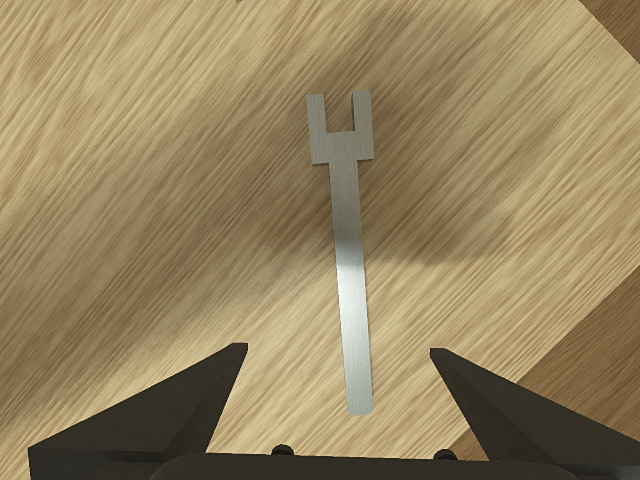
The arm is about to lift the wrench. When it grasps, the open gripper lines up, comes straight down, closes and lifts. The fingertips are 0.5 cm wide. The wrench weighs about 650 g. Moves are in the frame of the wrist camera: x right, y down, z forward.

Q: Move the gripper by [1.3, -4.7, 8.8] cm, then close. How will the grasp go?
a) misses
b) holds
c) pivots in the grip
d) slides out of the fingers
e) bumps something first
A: b

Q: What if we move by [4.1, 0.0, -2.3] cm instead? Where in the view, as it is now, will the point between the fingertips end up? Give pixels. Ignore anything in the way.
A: [441, 371]

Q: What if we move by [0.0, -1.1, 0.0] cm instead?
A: [338, 327]

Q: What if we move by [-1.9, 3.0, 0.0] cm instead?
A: [300, 410]

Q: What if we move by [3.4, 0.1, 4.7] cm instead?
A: [384, 322]

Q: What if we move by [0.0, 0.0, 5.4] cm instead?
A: [333, 317]

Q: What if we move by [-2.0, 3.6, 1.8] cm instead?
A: [300, 399]

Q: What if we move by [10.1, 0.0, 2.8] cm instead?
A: [502, 330]
